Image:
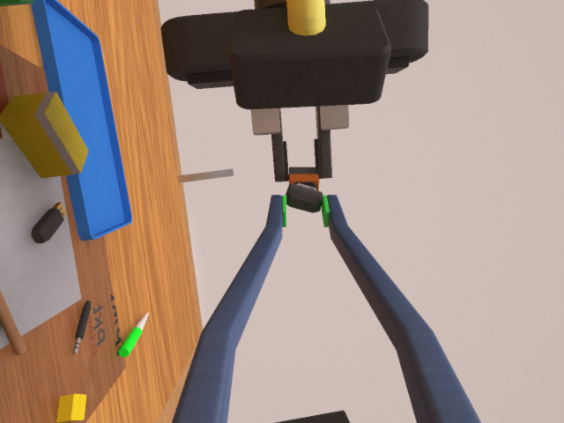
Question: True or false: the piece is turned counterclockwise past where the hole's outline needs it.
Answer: False

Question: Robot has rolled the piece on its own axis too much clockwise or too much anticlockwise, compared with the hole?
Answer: clockwise

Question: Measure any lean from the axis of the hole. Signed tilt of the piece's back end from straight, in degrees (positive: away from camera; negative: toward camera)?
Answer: -8°

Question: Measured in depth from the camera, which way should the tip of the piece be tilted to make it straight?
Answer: Toward the camera

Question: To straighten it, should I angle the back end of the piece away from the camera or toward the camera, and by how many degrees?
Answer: Away from the camera, 8 degrees

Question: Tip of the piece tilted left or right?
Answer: Right

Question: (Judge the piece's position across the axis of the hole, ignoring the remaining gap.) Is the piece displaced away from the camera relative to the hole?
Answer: No
